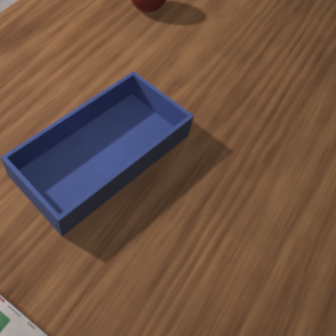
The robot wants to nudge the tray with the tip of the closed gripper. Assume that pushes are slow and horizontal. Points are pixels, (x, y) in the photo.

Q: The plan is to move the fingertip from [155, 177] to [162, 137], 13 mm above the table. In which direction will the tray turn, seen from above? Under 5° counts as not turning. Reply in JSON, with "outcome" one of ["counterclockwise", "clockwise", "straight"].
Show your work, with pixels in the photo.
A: In the photo, it goes mostly up.
The center of mass is at [101, 149].
The push's line passes right of the center of mass.
Pushing up, right of the center of mass, turns it counterclockwise.
Answer: {"outcome": "counterclockwise"}
